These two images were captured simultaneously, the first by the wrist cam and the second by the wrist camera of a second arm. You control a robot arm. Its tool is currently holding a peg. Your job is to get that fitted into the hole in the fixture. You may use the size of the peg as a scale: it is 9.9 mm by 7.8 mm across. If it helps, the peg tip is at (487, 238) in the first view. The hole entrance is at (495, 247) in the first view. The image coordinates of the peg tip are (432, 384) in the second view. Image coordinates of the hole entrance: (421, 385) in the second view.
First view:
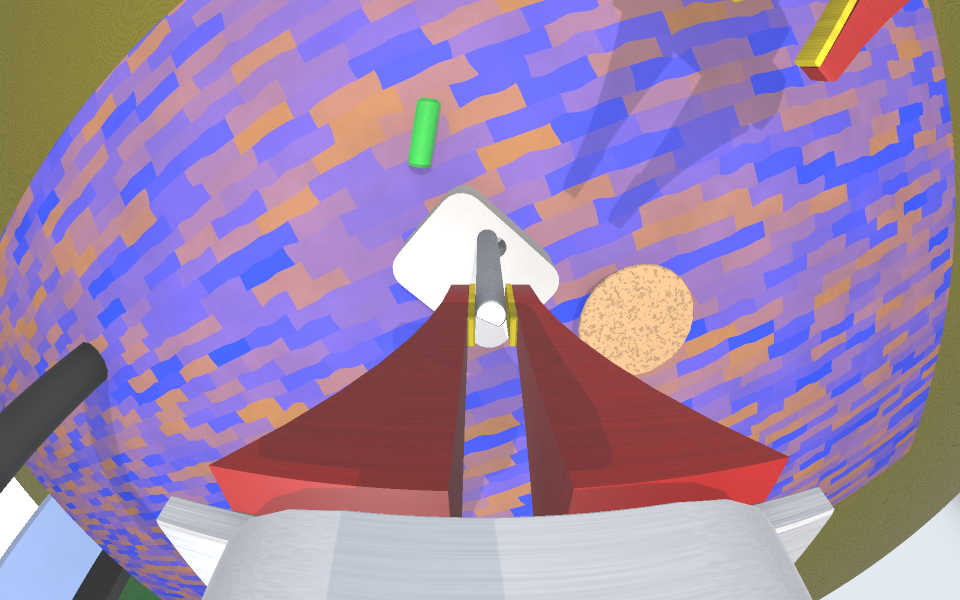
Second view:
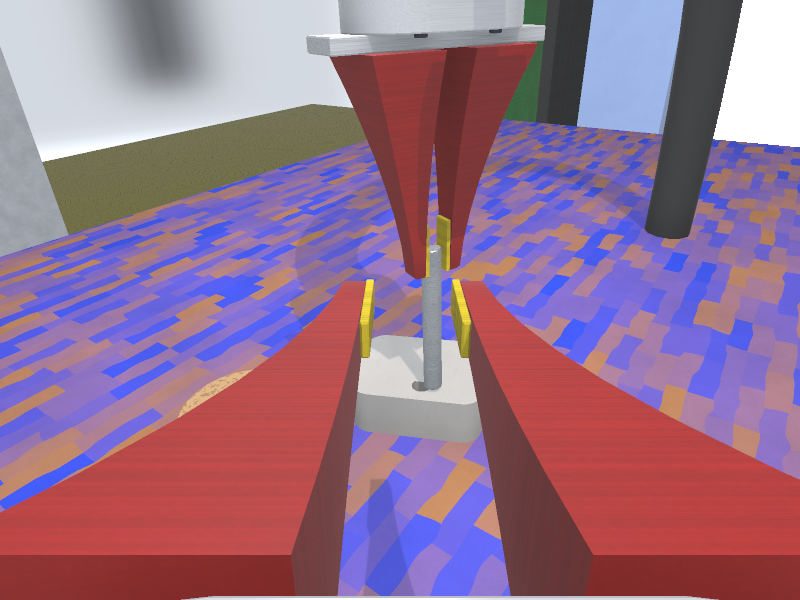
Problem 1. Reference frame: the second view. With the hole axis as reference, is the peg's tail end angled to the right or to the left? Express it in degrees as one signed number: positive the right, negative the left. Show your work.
Tip at (432, 384)
50 mm back along its center line: (431, 306)
If it were straight, that would be at (433, 307)
The difference has a component of 1.2 px to the left
At about 1.96 px/mm, that's 1.2 / 1.96 = 0.6 mm
Its tail end leans asin(0.6 / 50) = 1° that way, so its tip points to the right
So: -1

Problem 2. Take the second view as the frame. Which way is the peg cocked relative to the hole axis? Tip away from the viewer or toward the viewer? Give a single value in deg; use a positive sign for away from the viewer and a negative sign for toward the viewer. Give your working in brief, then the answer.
If it were straight, the peg would be seen about 51° from end-on
It's seen about 53° from end-on
Its tail end leans 53 - 51 = 2° away from the viewer, so its tip points toward the viewer
So: -2

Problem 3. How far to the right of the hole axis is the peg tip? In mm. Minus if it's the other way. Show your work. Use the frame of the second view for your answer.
Tip at (432, 384), hole at (421, 385)
Gap along the axis ≈ 2.0 mm
Pushed straight in, it lands at (432, 387)
Its miss has a component of 11.4 px to the right
Scale that way ≈ 1.78 px/mm
Offset = 11.4 / 1.78 = 6.4 mm
So: 6.4

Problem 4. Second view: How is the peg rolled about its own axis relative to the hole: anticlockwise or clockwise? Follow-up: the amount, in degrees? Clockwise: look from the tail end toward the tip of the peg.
anticlockwise, 16 deg

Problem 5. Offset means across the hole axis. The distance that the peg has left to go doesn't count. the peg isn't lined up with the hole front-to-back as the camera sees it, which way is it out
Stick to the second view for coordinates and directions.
forward, toward the camera

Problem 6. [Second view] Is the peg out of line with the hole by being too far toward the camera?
Yes
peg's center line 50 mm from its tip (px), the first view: (489, 276)
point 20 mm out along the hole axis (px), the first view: (497, 259)
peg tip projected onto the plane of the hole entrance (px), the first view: (487, 237)
